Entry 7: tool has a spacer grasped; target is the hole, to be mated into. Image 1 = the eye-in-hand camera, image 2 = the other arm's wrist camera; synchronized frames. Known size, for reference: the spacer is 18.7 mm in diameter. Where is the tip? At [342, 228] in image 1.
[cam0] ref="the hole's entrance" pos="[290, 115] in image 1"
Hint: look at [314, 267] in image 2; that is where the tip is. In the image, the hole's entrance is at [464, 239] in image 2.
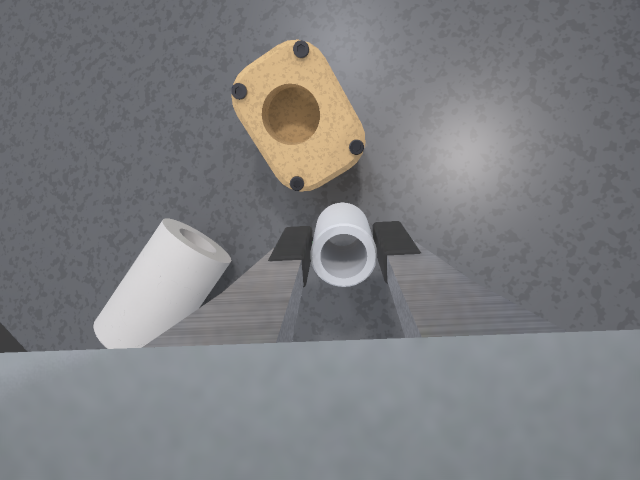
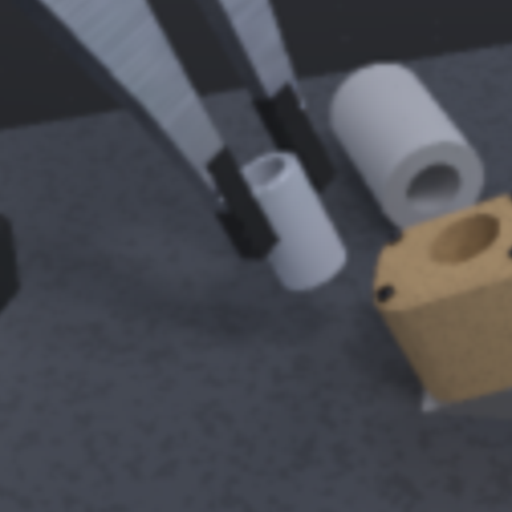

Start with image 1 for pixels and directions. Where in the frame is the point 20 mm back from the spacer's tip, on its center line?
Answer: [343, 244]
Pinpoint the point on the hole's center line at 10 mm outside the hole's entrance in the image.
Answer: [288, 114]
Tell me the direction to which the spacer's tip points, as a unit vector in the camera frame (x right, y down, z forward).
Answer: [0.04, -0.28, 0.96]
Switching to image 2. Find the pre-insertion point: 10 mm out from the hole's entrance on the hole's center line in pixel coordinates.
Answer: [448, 209]
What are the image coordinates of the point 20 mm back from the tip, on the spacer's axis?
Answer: [281, 208]
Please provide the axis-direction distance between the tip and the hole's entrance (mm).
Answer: 3.1
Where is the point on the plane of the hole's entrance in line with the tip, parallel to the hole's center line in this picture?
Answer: [319, 275]
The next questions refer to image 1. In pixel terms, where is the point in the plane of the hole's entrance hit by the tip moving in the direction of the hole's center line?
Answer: [341, 226]
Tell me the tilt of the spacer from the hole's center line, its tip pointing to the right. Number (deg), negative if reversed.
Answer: 2
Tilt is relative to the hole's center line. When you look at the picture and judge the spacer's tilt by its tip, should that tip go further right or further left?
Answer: The tip should go further left.
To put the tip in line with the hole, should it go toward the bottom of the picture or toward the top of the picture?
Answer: Up
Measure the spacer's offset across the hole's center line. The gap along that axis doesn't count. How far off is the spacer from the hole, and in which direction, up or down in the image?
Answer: 38.6 mm down
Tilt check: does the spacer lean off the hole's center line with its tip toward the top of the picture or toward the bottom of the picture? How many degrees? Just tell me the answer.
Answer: 1° down
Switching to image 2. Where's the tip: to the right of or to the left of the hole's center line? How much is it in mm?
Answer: 37.3 mm left
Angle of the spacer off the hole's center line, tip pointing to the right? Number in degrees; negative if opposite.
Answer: -2
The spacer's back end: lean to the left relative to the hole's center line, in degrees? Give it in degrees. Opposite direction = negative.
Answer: -2
